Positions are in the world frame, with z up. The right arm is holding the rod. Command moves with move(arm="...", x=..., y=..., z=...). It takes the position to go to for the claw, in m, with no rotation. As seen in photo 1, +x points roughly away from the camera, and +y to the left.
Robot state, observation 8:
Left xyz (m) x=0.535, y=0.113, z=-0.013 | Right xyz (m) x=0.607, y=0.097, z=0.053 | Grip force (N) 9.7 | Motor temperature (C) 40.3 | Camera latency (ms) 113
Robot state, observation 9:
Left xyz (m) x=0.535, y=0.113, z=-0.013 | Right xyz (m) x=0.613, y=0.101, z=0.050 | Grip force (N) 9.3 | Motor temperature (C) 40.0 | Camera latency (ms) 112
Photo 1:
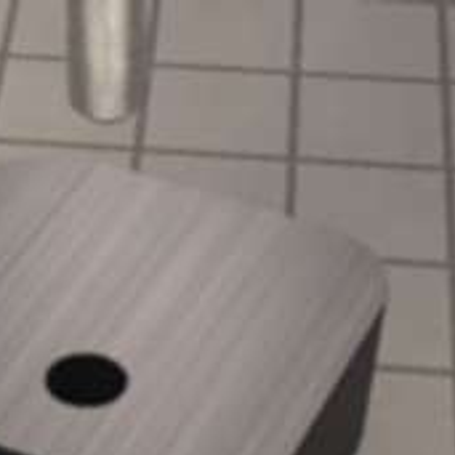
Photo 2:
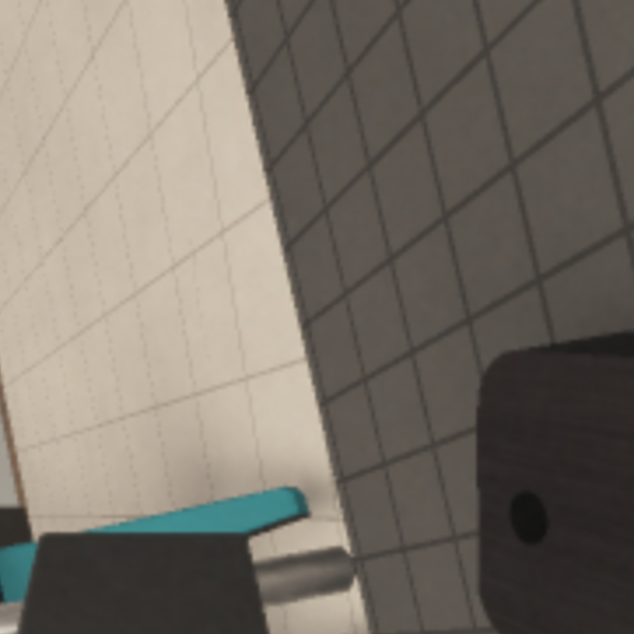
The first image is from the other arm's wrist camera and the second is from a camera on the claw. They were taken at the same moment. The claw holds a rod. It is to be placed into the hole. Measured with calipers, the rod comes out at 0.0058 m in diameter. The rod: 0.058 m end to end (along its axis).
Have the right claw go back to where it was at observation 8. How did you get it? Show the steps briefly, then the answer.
Now at x=0.613, y=0.101, z=0.050
Move by x=-0.006, y=-0.004, z=0.003
x: 0.613 - 0.006 = 0.607
y: 0.101 - 0.004 = 0.097
z: 0.050 + 0.003 = 0.053
Answer: move(arm="right", x=0.607, y=0.097, z=0.053)
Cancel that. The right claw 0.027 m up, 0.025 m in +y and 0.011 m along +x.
move(arm="right", x=0.624, y=0.126, z=0.077)
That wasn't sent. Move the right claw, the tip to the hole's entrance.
move(arm="right", x=0.614, y=0.102, z=0.023)
